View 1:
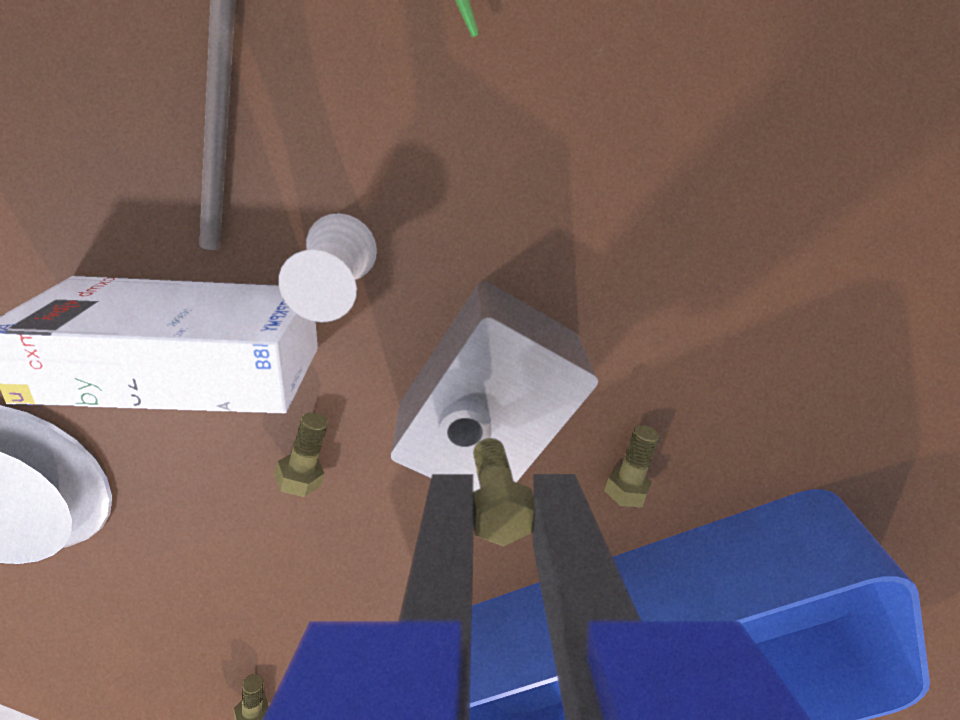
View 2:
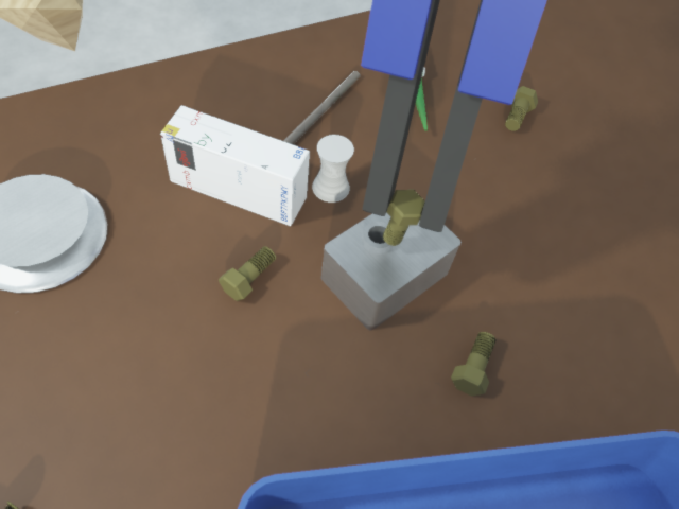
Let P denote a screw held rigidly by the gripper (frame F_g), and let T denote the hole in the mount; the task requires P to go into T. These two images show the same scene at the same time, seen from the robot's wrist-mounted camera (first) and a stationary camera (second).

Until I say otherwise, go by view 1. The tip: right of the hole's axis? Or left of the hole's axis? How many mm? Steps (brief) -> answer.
Tip at (488, 450), hole at (465, 432)
Gap along the axis ≈ 5.0 mm
Pushed straight in, it lands at (487, 440)
Its miss has a component of 22.5 px right
Scale that way ≈ 3.21 px/mm
Offset = 22.5 / 3.21 = 7.0 mm
Final answer: Right, 7.0 mm

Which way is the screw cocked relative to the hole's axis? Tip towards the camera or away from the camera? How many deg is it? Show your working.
If it were straight, the screw would be seen about 38° from end-on
It's seen about 38° from end-on
Its rear end leans 38 - 38 = 0°
Final answer: 0 deg

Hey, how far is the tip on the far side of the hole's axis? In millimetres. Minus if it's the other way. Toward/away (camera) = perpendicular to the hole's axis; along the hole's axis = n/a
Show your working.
View 1: tip at (488, 450), hole at (465, 432)
View 2: tip at (392, 237), hole at (379, 234)
Let g be the gap along the axis, d the offset away from view 1's camera, and s the offset to the right in view 1
s ≈ 7.0 mm
In view 1 it looks 5.5 mm out along the axis: 0.59 g + 0.81 d - 0.03 s = 5.5
In view 2 it looks -0.1 mm out along the axis: 0.58 g - 0.81 d - 0.04 s = -0.1
Solving: g = 5.0 mm, d = 3.4 mm
Final answer: 3.4

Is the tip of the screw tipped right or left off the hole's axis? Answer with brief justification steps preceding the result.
Tip at (488, 450)
30 mm back along its center line: (505, 521)
If it were straight, that would be at (494, 522)
The difference has a component of 11.6 px right
At about 3.87 px/mm, that's 11.6 / 3.87 = 3.0 mm
Its rear end leans asin(3.0 / 30) = 6° that way, so its tip points left
Final answer: Left
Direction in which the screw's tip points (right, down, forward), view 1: [-0.13, -0.47, 0.87]
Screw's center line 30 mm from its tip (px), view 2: (408, 203)
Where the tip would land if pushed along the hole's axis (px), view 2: (390, 243)

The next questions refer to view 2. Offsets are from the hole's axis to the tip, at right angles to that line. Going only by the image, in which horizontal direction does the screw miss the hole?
Rightward

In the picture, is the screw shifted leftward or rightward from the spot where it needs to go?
It's shifted rightward.

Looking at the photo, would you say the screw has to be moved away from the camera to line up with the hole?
Yes

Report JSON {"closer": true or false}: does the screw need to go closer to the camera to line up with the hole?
{"closer": false}
